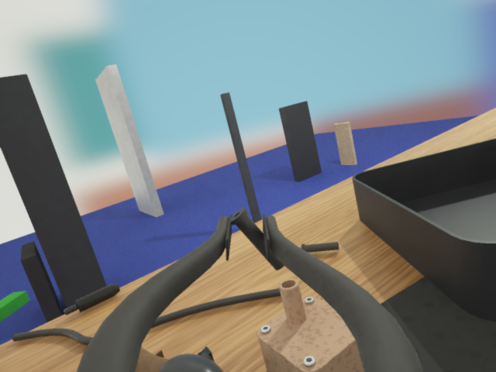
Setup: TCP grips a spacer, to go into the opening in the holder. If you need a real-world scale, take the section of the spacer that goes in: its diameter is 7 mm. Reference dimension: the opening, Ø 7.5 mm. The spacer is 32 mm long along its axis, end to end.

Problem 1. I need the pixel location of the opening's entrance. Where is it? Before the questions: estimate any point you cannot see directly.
(288, 283)
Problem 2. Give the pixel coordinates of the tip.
(280, 264)
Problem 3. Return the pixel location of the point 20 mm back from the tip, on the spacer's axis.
(253, 234)
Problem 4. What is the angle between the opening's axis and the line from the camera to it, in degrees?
60 deg
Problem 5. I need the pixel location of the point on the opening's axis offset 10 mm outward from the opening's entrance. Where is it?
(284, 266)
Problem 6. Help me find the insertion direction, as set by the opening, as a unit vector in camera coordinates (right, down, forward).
[0.24, 0.95, 0.22]
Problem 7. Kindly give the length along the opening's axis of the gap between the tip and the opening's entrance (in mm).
19.3 mm
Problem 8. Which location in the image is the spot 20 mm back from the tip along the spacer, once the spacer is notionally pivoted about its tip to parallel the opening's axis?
(271, 225)
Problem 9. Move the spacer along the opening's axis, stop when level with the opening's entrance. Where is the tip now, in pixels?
(289, 300)
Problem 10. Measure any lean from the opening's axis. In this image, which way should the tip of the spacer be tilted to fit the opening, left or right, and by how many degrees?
Left, 25 degrees
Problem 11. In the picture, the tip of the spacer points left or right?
right
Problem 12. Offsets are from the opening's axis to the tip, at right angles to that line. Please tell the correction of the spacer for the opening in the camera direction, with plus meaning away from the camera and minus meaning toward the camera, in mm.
+15.5 mm
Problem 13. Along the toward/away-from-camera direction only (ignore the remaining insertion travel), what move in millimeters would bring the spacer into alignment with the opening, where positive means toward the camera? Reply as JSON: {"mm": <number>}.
{"mm": -15.5}
